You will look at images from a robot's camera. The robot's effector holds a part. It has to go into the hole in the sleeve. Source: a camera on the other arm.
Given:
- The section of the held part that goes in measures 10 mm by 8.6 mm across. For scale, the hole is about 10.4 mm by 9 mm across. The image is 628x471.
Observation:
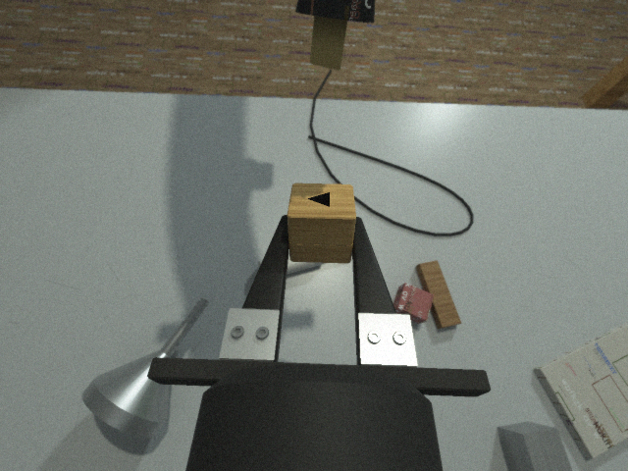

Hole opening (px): x=322, y=199
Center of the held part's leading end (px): x=328, y=66
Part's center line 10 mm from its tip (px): x=334, y=26
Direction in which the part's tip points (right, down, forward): [-0.11, 0.76, 0.64]
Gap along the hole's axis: 46.6 mm
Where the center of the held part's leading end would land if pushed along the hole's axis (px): x=324, y=197
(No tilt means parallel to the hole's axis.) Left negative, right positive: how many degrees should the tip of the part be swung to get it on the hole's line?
6°
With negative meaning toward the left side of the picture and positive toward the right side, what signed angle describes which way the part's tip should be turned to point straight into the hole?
+6°
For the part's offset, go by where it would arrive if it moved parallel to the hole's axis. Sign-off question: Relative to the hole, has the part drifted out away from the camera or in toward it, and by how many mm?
Out away from the camera, 1.6 mm
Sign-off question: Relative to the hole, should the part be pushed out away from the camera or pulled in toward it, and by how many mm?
In toward the camera, 1.6 mm
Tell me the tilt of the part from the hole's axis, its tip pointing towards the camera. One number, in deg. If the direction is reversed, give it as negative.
1
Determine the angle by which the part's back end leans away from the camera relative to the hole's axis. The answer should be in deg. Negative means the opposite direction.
1
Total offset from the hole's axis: 1.8 mm
